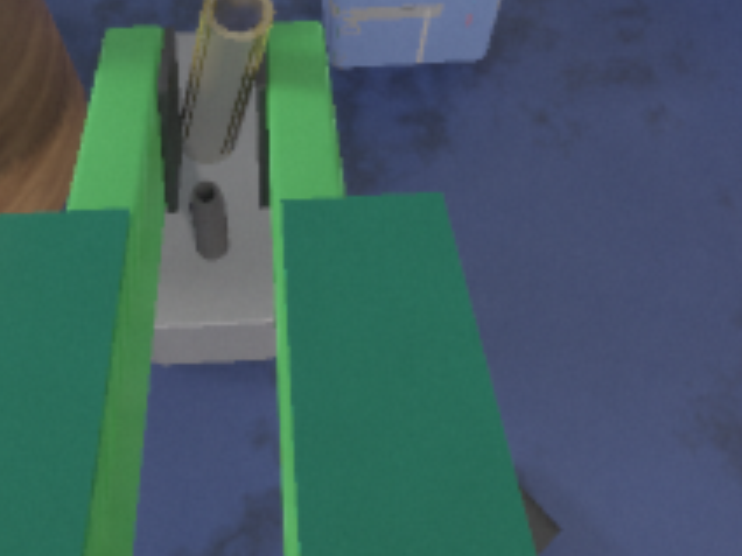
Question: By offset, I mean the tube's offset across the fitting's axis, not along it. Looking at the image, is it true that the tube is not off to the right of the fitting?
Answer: No

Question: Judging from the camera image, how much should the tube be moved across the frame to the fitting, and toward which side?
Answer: 1.3 mm toward the left

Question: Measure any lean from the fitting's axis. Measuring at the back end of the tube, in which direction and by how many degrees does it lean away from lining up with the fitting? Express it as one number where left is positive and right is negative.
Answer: -9°

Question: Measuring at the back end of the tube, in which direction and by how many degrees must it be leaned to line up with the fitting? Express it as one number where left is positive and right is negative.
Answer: +9°

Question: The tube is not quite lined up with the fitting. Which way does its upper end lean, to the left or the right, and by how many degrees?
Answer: To the right, 9°

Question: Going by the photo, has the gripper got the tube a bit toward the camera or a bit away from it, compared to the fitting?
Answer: A bit toward the camera, 2.3 mm.

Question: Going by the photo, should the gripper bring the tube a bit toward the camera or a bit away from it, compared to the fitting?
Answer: A bit away from the camera, 2.3 mm.

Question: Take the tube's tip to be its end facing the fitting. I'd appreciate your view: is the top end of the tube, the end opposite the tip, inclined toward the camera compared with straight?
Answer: Yes
